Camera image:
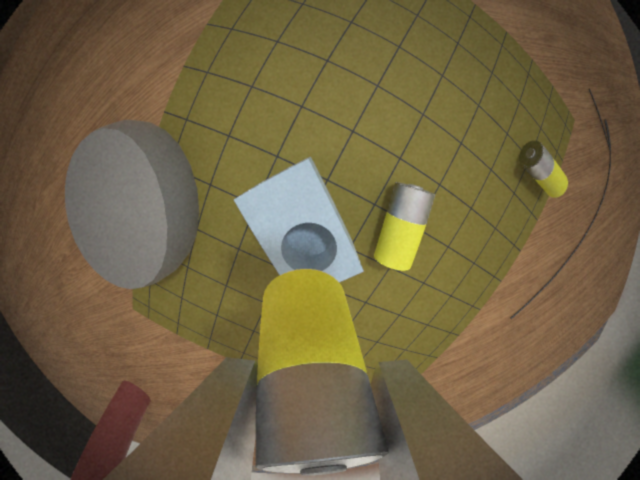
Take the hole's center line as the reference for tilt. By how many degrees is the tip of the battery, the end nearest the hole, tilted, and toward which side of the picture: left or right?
6° to the left
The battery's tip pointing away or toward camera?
toward
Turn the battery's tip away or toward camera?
away
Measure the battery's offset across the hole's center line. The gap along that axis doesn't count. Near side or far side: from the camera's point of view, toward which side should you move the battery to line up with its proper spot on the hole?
Far side
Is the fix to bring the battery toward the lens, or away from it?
Away from the lens, 0.9 mm.
